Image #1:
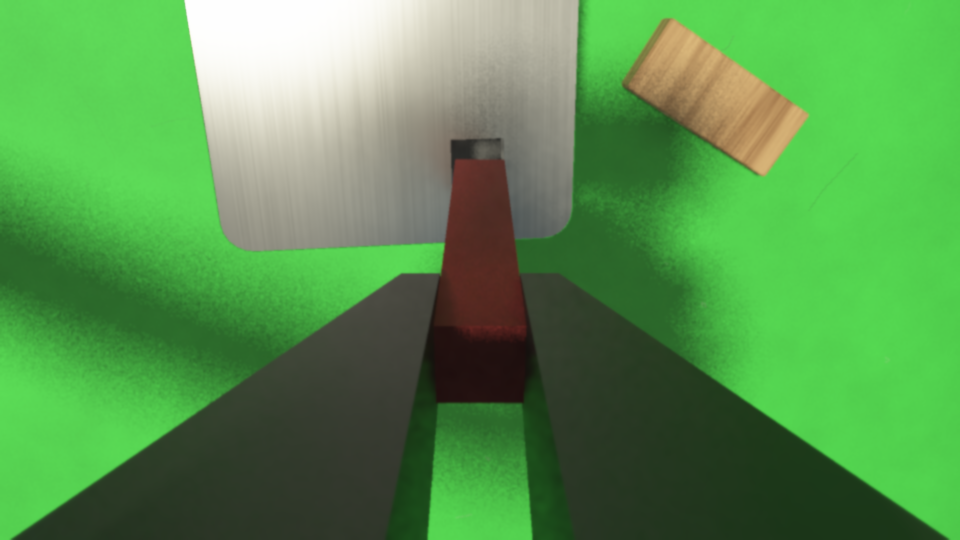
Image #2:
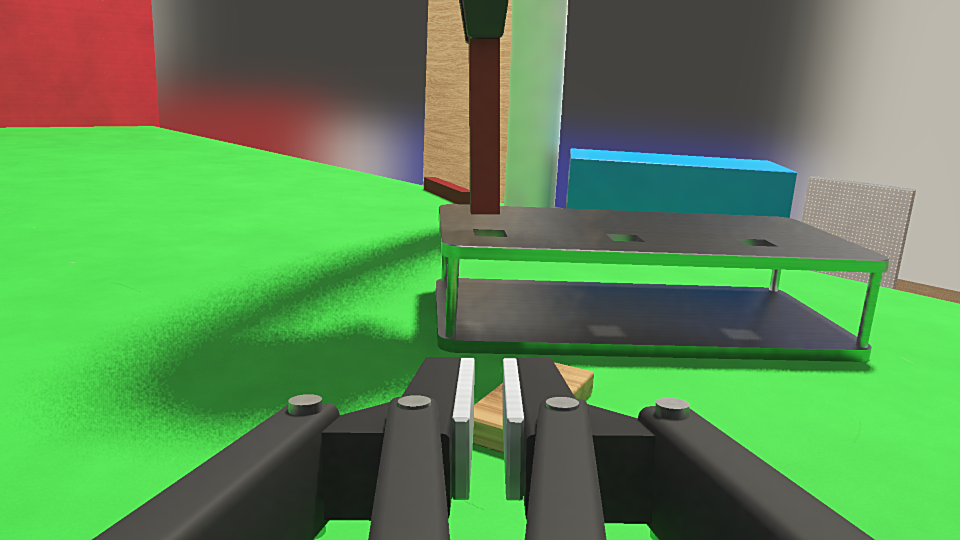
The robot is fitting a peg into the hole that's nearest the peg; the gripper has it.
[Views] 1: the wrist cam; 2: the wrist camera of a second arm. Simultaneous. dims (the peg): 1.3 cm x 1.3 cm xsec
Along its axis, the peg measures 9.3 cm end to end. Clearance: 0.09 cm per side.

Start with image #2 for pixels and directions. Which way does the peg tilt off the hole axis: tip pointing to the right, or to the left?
right

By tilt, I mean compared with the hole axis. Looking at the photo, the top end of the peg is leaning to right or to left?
left

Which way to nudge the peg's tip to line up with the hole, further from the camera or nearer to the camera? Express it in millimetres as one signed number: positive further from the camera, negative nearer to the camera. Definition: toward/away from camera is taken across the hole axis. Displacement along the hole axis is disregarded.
0.0

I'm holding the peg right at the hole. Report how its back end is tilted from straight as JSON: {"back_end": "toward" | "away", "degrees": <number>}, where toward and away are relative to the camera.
{"back_end": "away", "degrees": 5}

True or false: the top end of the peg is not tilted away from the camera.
False
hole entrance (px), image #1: (477,165)
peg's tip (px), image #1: (479,183)
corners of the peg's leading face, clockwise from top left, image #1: (455,159), (504,159), (503,206), (456,206)
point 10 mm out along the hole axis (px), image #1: (481,173)
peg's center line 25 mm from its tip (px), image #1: (479,213)
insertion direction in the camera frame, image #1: [-0.10, -0.35, 0.93]
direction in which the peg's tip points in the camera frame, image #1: [0.00, -0.40, 0.92]
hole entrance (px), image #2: (489,233)
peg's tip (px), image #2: (484,213)
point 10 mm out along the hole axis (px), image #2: (491,211)
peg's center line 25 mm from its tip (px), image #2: (484,157)
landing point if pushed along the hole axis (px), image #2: (483,232)
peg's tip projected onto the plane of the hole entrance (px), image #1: (476,175)
